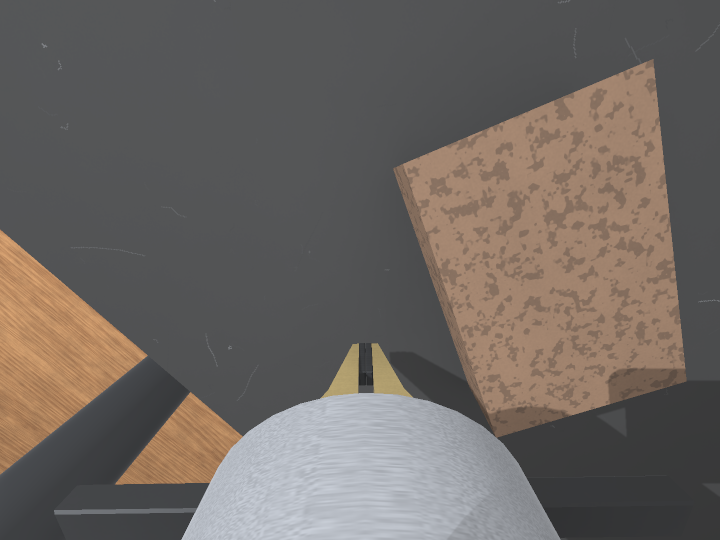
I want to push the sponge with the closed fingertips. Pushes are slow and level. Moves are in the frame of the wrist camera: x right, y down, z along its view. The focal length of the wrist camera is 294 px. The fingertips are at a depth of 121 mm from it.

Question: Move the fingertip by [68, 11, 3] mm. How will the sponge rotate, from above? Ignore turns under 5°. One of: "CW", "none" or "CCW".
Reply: CCW

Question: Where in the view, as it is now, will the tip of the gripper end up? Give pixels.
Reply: [526, 372]

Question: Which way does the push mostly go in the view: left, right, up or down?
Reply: right

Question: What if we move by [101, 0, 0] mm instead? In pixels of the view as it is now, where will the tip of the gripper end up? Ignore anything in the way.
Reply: [612, 348]

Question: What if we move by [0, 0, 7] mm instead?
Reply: [365, 344]

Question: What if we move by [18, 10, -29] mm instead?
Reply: [423, 406]

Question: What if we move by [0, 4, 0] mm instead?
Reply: [365, 358]
